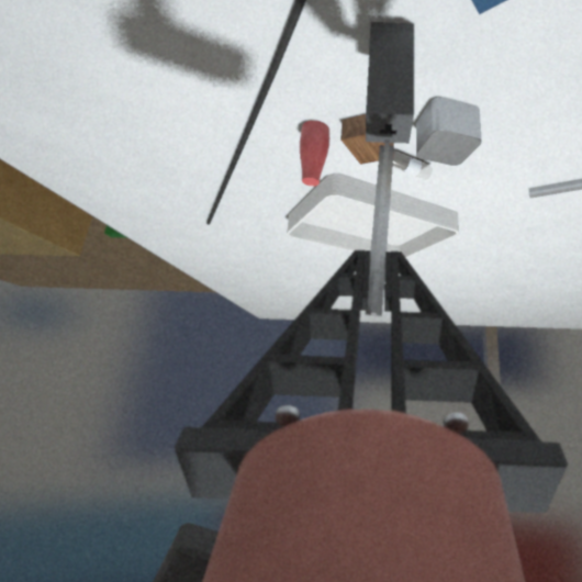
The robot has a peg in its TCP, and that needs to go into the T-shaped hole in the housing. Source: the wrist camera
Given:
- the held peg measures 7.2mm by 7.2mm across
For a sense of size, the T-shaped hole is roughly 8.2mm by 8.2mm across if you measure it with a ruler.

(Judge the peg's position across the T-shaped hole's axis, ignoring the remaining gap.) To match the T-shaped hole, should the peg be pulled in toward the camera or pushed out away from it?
Pulled in
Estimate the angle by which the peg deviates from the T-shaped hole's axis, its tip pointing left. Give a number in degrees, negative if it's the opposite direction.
-2.2
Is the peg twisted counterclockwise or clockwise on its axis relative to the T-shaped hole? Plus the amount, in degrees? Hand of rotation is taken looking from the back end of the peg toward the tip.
Hard to tell from this view: probably between 14.0 degrees clockwise and 15.0 degrees counterclockwise. I'd look again from closer, or from another side.
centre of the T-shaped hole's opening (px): (388, 129)
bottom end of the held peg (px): (387, 144)
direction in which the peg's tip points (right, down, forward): [0.08, -0.93, 0.37]
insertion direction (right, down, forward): [0.04, -0.93, 0.36]
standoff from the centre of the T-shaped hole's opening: 6.4 mm
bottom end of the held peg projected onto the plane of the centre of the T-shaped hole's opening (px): (387, 133)
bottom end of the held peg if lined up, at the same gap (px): (388, 140)
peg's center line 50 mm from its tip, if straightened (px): (383, 239)
